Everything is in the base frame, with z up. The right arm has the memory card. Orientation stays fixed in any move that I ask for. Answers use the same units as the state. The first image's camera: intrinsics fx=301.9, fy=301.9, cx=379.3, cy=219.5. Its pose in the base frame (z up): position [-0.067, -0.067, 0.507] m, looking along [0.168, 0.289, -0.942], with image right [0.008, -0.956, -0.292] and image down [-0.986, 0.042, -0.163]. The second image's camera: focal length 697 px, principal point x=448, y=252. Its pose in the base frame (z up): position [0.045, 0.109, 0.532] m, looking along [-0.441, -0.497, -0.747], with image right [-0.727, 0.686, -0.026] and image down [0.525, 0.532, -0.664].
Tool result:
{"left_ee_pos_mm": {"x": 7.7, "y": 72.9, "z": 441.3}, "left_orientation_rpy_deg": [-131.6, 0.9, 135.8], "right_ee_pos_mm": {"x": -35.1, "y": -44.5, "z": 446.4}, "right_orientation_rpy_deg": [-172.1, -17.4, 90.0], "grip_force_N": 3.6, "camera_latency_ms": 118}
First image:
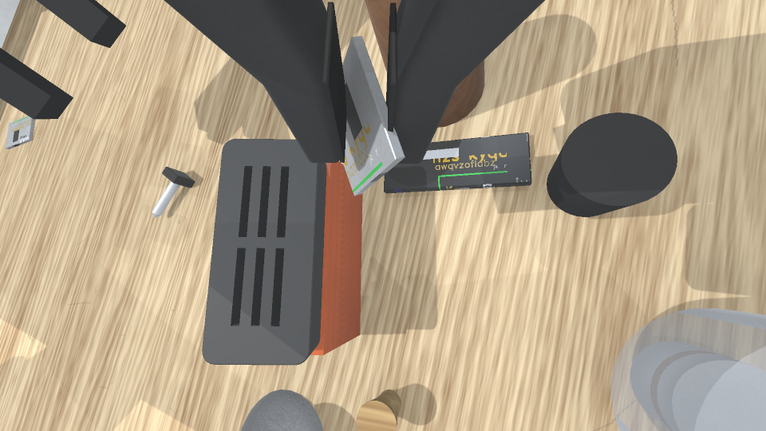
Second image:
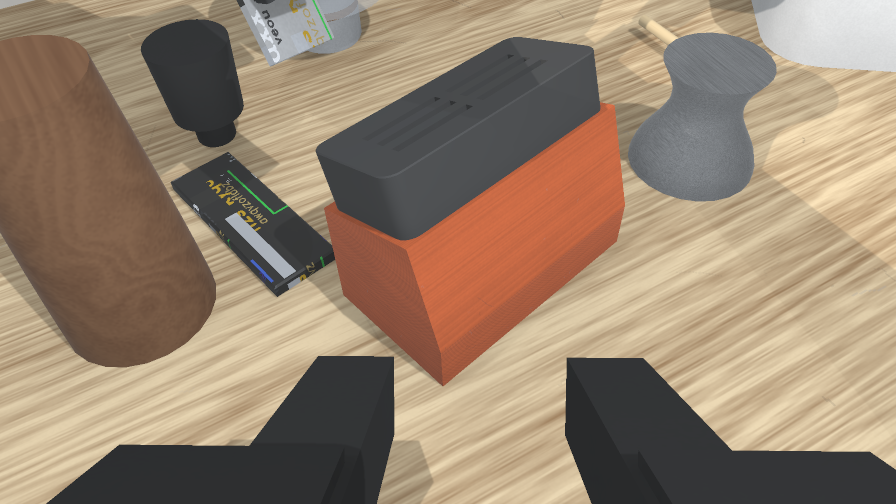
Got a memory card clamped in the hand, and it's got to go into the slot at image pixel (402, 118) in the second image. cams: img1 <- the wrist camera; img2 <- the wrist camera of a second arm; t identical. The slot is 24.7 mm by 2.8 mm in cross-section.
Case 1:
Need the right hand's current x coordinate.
-35.1
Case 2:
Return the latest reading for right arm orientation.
[-172.1, -17.4, 90.0]
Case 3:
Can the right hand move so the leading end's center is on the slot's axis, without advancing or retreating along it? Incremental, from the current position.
{"x": -9.0, "y": 21.3, "z": 6.7}
